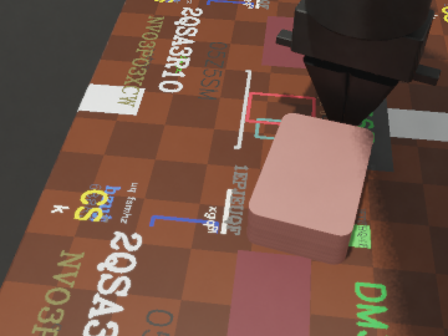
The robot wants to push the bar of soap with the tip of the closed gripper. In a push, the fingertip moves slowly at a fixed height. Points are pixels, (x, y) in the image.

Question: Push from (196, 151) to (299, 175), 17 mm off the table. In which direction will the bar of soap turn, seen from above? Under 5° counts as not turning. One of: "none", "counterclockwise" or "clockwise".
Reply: none
